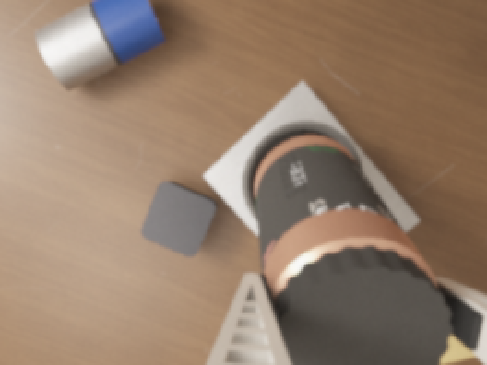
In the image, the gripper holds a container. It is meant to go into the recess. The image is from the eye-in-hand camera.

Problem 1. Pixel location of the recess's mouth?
(303, 183)
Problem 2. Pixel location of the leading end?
(306, 186)
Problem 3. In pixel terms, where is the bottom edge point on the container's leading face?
(302, 230)
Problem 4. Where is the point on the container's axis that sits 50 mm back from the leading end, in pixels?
(321, 230)
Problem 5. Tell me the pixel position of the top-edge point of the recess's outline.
(305, 129)
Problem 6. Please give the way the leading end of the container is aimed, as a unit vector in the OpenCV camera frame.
[0.04, -0.53, 0.85]
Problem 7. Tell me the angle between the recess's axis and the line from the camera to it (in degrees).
8°
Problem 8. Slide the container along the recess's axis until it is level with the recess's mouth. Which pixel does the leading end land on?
(301, 186)
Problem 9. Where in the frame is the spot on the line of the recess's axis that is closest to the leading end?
(307, 183)
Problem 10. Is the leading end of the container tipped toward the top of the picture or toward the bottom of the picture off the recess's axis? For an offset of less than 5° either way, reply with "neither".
up
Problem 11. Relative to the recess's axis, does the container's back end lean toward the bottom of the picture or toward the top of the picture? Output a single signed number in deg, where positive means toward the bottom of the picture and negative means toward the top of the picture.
19
